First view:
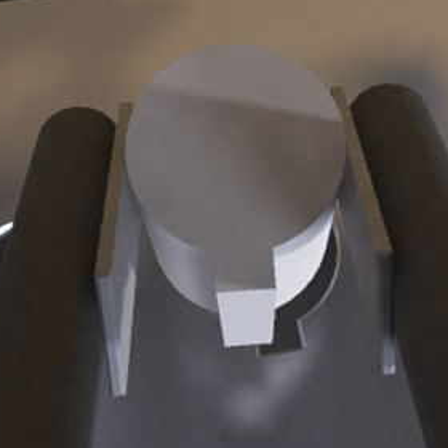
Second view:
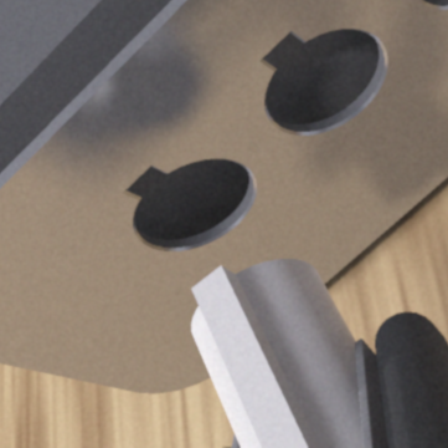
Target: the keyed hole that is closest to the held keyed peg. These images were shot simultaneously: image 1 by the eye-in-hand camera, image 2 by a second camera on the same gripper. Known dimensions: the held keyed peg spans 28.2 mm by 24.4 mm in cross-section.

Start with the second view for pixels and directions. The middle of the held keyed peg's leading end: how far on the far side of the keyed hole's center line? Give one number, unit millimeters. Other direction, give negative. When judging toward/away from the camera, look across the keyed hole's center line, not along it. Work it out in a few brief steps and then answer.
The second view: leading end at [257, 305], keyed hole at [196, 206]
The first view: leading end at [239, 227], keyed hole at [261, 250]
Let g be the gap along the axis, d the offset away from the second view's camera, and s the offset to the right in the second view
s ≈ 2.1 mm
In the second view it looks 20.3 mm out along the axis: 0.78 g + 0.62 d = 20.3
In the first view it looks 3.1 mm out along the axis: 0.22 g + 0.95 d + 0.24 s = 3.1
Solving: g = 29.2 mm, d = -4.0 mm
=> -4.0
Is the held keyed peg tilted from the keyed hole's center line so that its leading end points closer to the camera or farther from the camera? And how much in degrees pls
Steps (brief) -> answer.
If it were straight, the held keyed peg would be seen about 59° from end-on
It's seen about 59° from end-on
Its back end leans 59 - 59 = 0°
=> 0 degrees
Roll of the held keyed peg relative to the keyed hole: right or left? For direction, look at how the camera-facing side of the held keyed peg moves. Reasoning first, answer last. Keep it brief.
Across its leading end, its midline runs from [204, 345] to [310, 264]
Matched to the keyed hole, that would run from [209, 347] to [306, 262]
So it's rolled about 7° right
=> Right
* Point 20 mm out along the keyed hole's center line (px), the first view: [261, 220]
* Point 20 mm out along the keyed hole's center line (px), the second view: [233, 283]
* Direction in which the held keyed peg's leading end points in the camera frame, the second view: [-0.42, -0.67, 0.61]
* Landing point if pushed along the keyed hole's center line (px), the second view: [200, 190]
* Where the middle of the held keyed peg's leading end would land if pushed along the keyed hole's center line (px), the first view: [242, 270]
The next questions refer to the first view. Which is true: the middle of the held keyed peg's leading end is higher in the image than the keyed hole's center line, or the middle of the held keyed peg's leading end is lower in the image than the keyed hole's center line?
Lower
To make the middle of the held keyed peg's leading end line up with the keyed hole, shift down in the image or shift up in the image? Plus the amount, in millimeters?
Up, 3.4 mm
